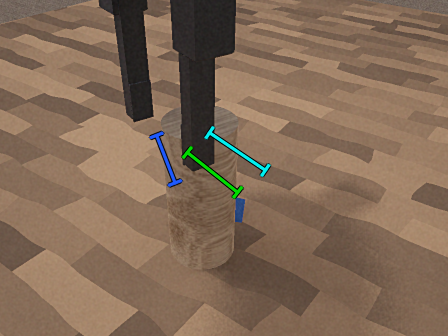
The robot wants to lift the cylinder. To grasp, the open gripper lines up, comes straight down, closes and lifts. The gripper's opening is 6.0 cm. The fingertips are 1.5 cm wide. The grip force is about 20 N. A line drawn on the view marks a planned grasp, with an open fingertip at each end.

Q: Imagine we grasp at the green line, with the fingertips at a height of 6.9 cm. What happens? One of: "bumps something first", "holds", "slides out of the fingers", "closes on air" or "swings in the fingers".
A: holds
